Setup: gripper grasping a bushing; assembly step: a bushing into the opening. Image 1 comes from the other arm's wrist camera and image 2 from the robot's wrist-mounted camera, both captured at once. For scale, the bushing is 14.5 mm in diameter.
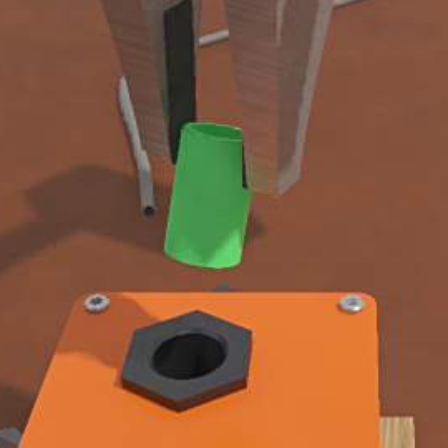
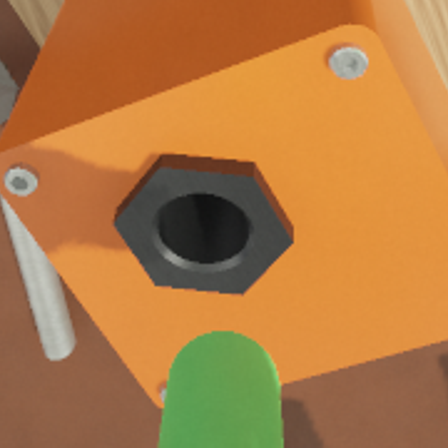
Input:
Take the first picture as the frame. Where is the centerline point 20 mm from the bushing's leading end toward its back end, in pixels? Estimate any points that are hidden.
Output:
[218, 152]
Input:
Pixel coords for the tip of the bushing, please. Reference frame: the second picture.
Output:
[223, 386]
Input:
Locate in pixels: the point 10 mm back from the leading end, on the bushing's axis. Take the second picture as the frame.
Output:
[221, 445]
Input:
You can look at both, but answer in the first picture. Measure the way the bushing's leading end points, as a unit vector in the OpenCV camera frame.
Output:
[-0.20, 0.94, 0.28]
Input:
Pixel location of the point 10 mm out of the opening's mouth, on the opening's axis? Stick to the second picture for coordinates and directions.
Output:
[196, 288]
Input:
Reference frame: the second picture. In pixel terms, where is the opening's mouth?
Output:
[202, 233]
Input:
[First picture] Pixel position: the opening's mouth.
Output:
[187, 352]
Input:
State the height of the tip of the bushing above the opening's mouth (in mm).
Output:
25 mm
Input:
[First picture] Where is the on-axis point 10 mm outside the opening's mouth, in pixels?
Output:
[183, 314]
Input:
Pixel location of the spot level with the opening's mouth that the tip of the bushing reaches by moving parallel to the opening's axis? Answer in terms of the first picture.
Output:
[213, 355]
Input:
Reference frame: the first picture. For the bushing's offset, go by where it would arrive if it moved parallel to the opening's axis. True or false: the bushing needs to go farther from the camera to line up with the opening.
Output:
True
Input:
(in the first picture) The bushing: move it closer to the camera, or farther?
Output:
Farther
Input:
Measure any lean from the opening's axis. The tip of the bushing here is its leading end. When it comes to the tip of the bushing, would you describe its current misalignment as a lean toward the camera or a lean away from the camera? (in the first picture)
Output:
Toward
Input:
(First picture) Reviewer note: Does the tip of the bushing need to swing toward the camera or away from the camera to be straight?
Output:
The tip needs to swing 15.3° away from the camera.
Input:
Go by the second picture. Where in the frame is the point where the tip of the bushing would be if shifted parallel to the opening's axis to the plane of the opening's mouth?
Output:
[234, 227]
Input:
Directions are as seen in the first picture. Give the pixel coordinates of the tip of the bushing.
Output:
[202, 254]
